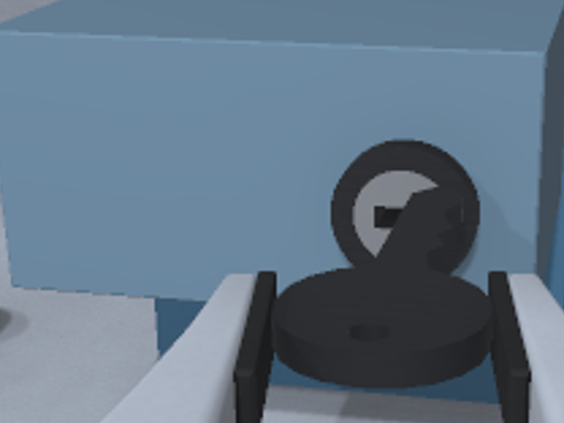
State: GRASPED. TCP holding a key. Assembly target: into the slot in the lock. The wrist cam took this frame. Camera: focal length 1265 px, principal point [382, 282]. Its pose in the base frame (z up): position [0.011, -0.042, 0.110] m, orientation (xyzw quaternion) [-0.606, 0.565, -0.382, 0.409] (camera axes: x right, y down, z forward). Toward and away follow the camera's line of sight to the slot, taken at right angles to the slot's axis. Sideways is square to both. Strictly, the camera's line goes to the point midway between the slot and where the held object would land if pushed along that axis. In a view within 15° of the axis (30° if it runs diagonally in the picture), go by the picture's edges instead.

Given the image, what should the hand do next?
Move the key 3.3 mm left and 5.7 mm farther from the camera. Then guide it straight in.
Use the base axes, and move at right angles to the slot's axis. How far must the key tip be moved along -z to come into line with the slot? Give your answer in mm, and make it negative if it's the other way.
3.7
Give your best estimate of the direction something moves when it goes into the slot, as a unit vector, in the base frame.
[0.99, -0.12, 0.00]
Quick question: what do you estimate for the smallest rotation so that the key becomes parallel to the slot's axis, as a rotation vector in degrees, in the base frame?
[0, 0, 0]
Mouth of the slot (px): [402, 218]
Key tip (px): [443, 197]
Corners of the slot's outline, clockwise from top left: [374, 205], [431, 209], [430, 231], [374, 228]
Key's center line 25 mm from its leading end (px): [408, 268]
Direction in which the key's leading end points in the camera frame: [0.19, -0.37, 0.91]
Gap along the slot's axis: 1.4 mm
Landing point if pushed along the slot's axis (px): [444, 194]
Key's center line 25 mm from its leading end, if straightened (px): [408, 268]
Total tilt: 0°
